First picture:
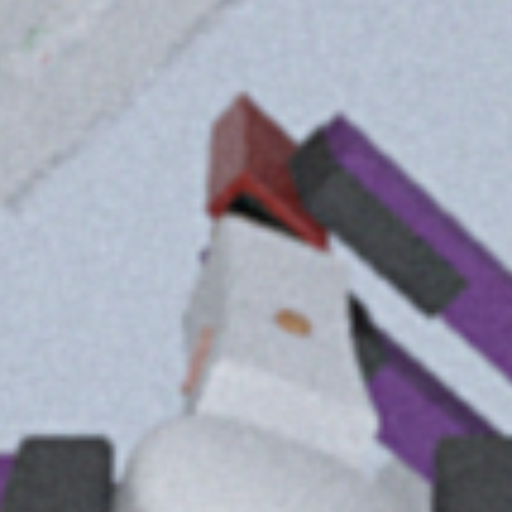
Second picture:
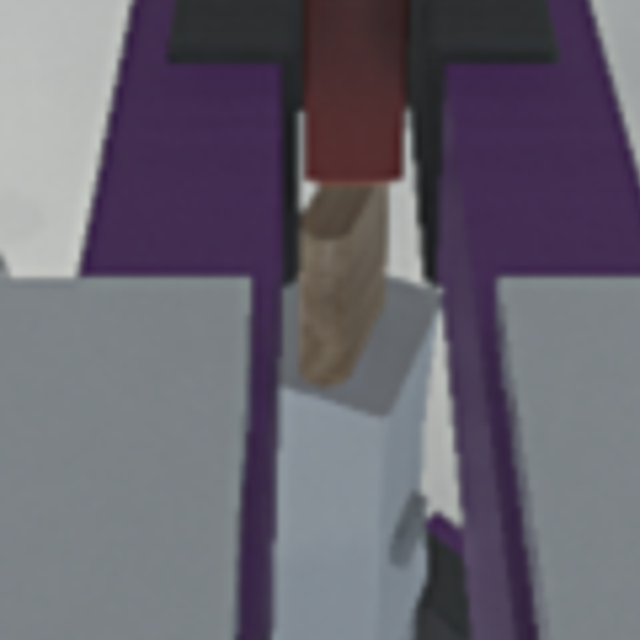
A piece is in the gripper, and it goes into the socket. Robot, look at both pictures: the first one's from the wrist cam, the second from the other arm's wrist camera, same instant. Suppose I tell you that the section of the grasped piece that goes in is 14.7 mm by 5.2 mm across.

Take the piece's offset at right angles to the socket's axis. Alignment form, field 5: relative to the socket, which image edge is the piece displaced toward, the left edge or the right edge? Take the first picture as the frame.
Left edge

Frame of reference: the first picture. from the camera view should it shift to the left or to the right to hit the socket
to the right

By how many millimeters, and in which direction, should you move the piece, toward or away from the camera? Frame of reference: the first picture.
1.6 mm away from the camera

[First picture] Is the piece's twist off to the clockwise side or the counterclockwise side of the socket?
counterclockwise
